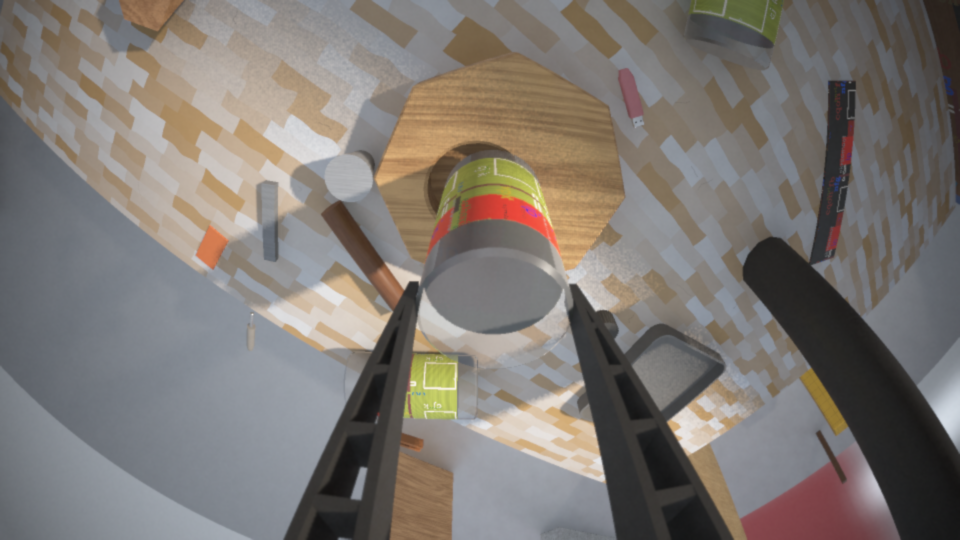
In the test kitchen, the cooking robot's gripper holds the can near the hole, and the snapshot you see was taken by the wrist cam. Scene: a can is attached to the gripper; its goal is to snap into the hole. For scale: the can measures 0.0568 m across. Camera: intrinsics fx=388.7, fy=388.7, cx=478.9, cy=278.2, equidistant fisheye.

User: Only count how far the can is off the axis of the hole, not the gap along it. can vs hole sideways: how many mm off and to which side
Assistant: 10 mm, right
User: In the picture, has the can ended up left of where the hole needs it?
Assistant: No
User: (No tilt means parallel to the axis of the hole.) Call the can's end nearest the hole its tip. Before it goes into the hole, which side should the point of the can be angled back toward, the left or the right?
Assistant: It should be angled back toward the left.
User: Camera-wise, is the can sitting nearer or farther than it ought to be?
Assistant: farther
